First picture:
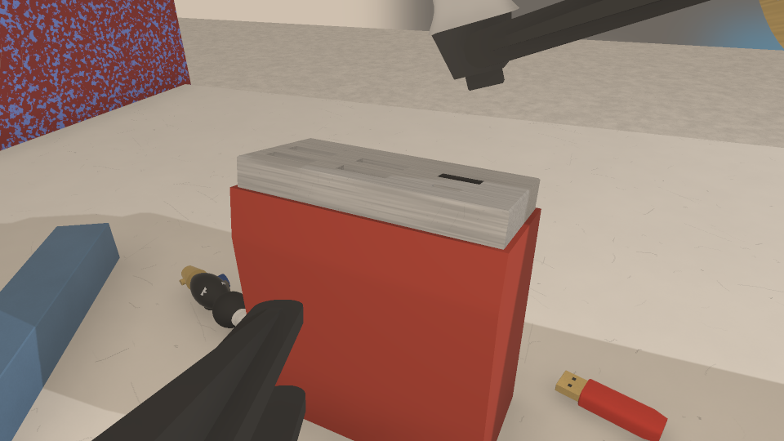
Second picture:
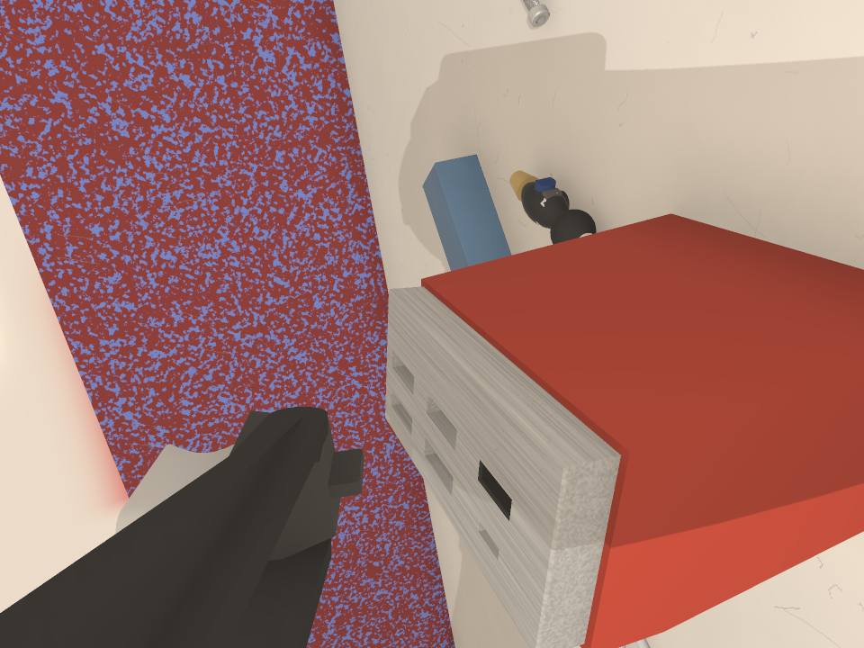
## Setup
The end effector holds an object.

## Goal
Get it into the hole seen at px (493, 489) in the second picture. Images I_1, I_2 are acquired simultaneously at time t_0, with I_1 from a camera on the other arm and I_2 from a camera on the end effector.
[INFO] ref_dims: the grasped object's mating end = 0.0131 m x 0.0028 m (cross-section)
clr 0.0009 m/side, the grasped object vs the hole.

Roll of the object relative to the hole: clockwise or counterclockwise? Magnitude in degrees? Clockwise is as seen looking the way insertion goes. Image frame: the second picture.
Counterclockwise, 5 degrees
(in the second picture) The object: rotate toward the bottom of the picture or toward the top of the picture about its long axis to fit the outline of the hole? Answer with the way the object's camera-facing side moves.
Down
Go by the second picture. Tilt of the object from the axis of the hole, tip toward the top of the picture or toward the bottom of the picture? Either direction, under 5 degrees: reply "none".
none
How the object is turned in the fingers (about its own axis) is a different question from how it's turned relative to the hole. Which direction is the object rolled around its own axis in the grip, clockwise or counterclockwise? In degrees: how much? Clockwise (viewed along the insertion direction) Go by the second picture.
Clockwise, 9 degrees
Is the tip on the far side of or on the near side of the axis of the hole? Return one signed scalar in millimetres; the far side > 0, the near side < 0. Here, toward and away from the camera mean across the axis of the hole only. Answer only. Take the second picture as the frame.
-9
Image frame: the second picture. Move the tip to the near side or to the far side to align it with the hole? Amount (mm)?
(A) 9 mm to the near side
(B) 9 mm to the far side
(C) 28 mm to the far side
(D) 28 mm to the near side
B
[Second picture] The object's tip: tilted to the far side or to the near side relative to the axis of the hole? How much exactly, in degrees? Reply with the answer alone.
Near side, 20 degrees
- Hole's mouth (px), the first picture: (460, 178)
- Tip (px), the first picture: (486, 86)
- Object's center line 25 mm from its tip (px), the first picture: (471, 15)
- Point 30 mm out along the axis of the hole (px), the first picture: (470, 95)
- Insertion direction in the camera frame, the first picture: [-0.07, 0.94, 0.34]
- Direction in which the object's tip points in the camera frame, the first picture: [0.28, 0.89, 0.36]
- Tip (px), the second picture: (361, 469)
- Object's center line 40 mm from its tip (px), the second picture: (167, 499)
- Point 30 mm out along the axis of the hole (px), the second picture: (370, 515)
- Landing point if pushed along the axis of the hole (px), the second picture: (502, 444)
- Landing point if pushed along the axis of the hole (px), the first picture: (475, 172)
